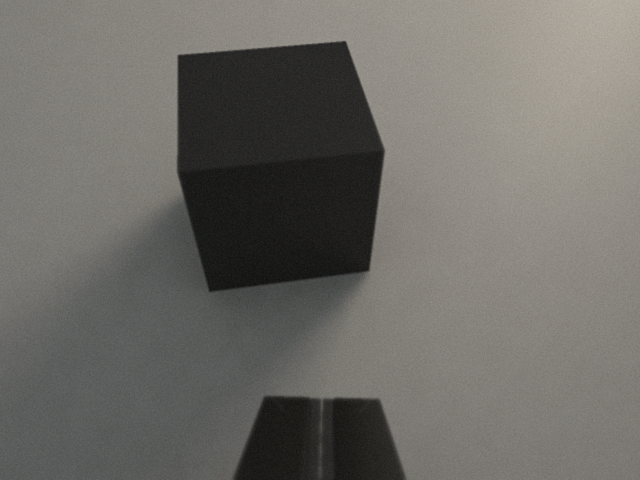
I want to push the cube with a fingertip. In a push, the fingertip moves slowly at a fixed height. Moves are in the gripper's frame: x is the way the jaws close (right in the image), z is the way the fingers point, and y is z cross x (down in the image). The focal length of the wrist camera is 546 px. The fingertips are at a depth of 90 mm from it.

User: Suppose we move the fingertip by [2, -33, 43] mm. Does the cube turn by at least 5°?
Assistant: Yes.

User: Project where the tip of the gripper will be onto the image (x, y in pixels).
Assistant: [334, 217]

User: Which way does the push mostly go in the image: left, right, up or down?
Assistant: up

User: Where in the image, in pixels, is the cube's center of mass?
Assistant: [277, 167]

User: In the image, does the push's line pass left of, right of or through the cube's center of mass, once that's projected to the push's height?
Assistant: Right of it

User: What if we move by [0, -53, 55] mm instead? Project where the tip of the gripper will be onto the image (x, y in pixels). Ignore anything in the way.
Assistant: [328, 125]

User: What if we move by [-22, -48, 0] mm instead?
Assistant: [172, 163]

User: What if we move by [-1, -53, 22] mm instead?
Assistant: [320, 130]

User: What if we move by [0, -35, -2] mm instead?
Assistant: [324, 262]
